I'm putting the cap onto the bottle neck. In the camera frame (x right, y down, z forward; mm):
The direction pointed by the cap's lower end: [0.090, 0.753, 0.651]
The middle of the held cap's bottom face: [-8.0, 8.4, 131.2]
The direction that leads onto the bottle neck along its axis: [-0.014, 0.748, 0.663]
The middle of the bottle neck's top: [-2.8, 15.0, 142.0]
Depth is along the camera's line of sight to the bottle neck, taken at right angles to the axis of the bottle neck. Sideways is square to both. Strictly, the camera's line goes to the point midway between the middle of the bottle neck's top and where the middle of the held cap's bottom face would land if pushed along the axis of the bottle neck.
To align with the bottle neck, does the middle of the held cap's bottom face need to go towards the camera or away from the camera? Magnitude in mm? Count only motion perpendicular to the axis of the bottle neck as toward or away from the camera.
3 mm away
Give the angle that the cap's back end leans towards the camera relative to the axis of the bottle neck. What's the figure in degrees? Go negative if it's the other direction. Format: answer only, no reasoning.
-1
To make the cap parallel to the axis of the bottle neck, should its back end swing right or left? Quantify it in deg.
6° right
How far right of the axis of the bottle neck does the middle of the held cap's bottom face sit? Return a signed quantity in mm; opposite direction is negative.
-6
